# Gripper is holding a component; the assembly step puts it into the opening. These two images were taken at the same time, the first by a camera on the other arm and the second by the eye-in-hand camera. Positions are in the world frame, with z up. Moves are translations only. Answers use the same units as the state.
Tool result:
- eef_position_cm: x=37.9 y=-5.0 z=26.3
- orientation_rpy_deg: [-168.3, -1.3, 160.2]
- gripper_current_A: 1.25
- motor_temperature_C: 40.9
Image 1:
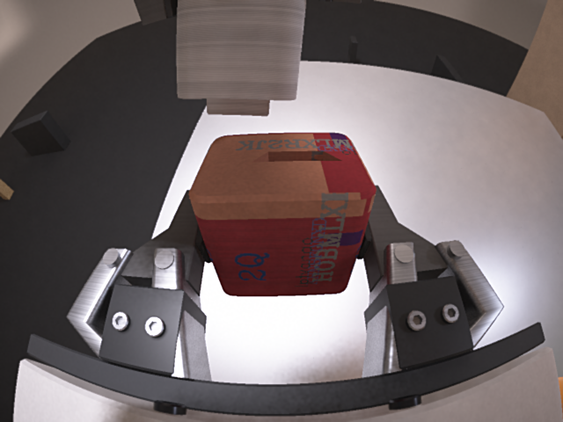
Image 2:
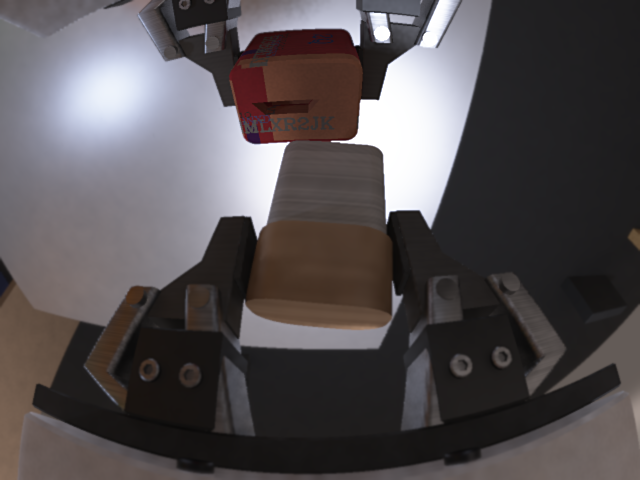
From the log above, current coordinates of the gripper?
x=37.9 y=-5.0 z=26.3

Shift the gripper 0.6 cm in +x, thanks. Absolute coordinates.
x=38.5 y=-5.0 z=26.3
